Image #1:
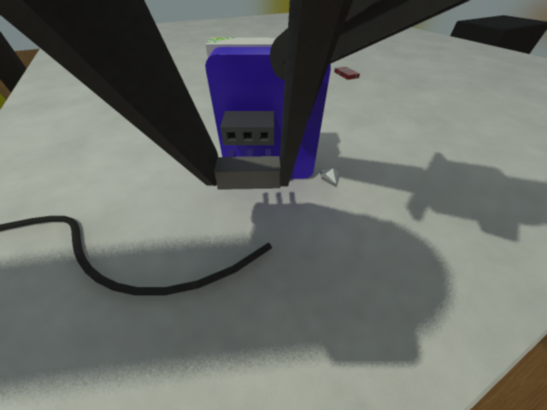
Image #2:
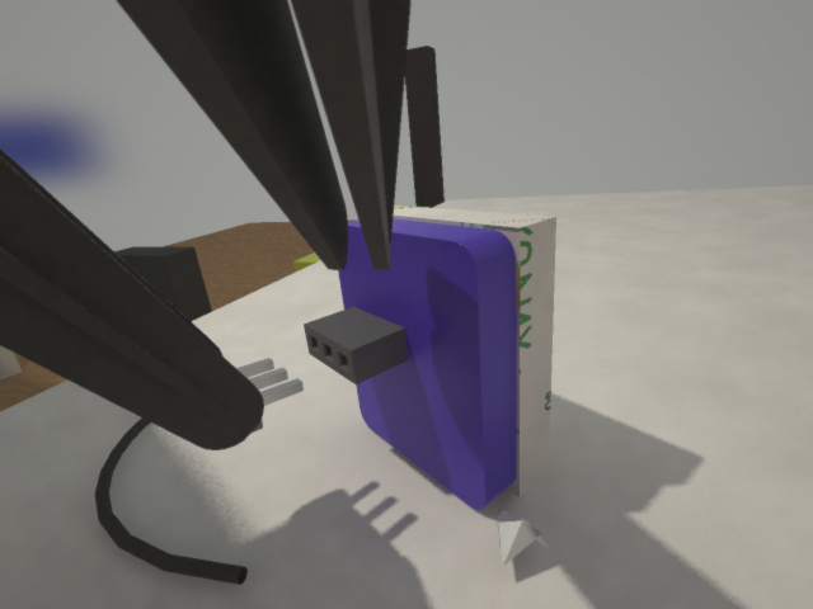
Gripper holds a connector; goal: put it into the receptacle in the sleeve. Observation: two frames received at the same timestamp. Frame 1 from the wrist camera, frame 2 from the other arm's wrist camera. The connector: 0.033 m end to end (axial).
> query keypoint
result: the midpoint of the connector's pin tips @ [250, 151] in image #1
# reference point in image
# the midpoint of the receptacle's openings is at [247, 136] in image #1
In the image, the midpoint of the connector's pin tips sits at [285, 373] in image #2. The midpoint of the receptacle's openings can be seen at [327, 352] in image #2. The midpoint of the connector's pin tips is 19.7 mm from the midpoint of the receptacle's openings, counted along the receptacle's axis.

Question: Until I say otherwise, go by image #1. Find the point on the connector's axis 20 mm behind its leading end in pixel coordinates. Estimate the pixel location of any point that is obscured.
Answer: [249, 168]

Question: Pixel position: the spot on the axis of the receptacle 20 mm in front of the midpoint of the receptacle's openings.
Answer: [245, 152]

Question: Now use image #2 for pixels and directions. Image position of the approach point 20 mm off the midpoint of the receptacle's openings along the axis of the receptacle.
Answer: [281, 371]

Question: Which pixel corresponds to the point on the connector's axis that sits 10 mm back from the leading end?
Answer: [259, 382]

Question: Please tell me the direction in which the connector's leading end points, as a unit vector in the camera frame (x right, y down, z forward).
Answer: [0.76, -0.23, 0.61]

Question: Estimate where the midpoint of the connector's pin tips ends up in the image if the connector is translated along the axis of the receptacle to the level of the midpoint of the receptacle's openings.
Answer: [331, 354]

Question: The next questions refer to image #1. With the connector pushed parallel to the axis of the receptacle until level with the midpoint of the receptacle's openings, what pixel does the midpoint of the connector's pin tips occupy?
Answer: [251, 136]

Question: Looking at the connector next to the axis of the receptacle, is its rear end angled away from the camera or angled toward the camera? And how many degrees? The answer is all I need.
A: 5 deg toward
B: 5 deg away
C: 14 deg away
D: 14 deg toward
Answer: A

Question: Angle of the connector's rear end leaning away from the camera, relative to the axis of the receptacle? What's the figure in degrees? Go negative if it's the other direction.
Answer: -5

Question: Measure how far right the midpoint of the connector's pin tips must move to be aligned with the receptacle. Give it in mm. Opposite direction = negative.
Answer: -2.9

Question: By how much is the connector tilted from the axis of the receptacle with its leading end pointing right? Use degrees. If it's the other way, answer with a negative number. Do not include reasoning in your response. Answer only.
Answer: -1
